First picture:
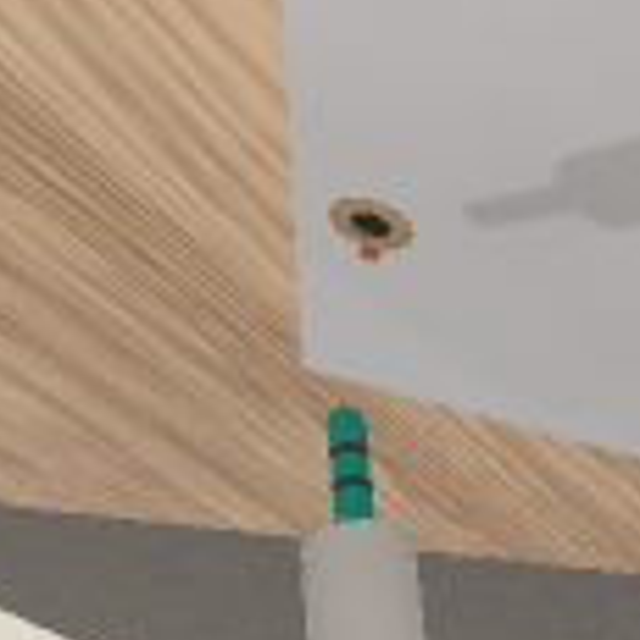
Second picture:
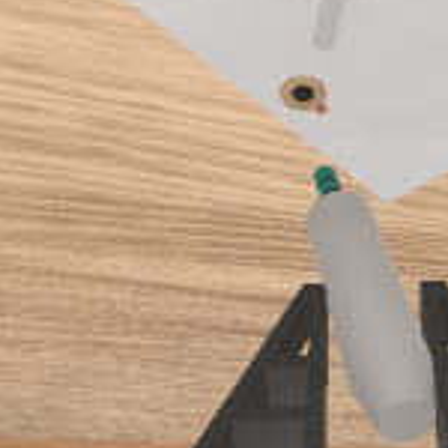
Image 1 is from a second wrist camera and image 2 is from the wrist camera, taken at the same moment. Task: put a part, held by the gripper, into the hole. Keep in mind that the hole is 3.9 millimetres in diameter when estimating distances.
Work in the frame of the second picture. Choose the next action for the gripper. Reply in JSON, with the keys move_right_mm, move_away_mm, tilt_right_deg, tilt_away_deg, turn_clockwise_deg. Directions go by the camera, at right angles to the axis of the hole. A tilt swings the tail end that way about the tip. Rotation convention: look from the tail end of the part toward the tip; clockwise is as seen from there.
{"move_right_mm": -3.5, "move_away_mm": 0.3, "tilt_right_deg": -9, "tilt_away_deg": 21, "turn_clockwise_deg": 0}
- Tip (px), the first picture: [345, 413]
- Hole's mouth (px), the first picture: [371, 224]
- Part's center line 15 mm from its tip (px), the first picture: [358, 558]
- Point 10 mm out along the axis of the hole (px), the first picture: [340, 316]
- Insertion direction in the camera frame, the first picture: [0.28, -0.92, 0.29]
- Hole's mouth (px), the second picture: [303, 93]
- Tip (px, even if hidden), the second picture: [324, 173]
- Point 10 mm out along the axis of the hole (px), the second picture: [302, 136]
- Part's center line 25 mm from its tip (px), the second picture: [353, 262]
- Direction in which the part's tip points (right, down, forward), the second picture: [-0.19, -0.57, 0.80]
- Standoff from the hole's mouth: 18.2 mm
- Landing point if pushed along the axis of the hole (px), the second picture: [323, 92]
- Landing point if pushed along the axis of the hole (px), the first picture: [399, 244]

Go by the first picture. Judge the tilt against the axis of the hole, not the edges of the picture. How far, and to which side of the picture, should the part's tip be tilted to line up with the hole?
19° to the right

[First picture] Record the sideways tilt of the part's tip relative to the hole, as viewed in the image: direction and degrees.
Left, 19°
